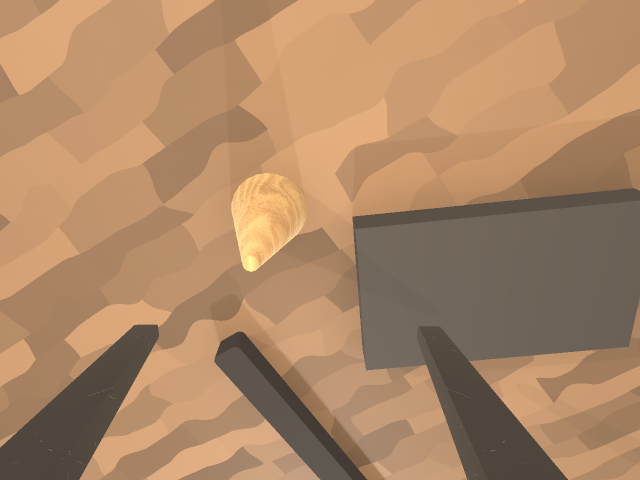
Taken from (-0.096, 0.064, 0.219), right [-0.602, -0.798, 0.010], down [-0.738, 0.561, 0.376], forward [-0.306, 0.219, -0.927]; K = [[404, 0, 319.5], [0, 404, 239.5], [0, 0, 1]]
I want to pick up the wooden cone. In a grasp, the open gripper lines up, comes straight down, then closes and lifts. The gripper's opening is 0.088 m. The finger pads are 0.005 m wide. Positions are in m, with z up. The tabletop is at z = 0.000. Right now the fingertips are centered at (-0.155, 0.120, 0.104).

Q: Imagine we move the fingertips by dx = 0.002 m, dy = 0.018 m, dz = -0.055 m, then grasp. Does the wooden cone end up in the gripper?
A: No
